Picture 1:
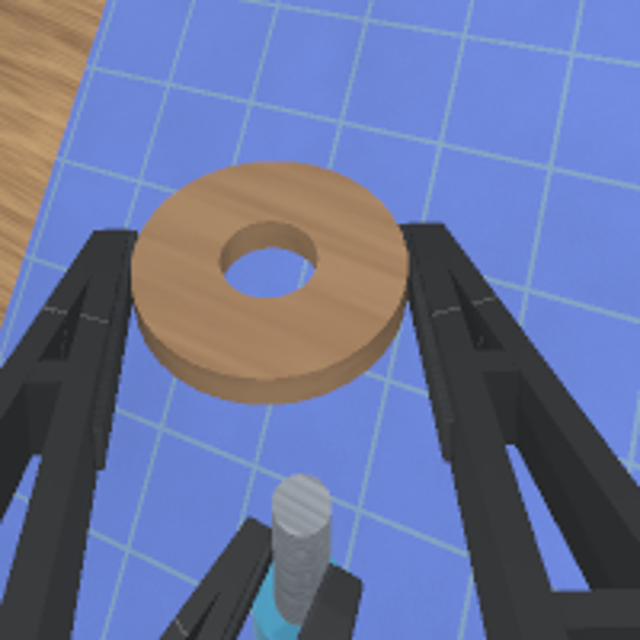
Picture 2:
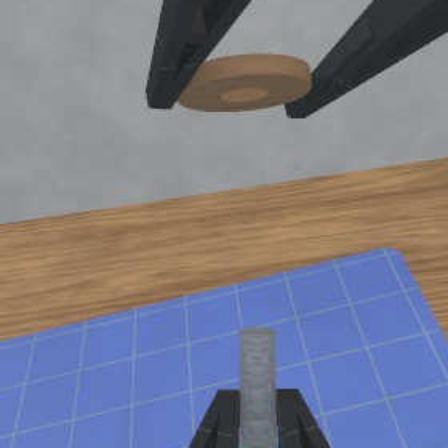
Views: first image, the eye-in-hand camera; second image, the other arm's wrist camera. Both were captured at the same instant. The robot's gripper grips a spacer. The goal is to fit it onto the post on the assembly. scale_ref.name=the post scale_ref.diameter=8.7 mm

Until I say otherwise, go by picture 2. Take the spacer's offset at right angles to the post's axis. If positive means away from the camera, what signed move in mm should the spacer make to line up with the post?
+4 mm
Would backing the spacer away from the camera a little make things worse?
No
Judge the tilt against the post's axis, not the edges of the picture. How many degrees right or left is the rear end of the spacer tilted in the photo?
5° left.
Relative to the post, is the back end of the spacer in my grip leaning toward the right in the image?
No
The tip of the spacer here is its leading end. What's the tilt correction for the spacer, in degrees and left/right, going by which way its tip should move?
5° left
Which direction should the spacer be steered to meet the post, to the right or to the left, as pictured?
It should be steered to the right.
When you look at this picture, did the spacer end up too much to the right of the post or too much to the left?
left
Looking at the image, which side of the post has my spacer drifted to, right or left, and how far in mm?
Left, 2 mm
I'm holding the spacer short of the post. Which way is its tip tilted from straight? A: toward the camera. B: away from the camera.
A
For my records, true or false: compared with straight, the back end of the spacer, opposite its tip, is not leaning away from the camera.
False
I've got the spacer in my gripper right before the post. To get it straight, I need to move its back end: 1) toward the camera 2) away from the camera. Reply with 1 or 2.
1
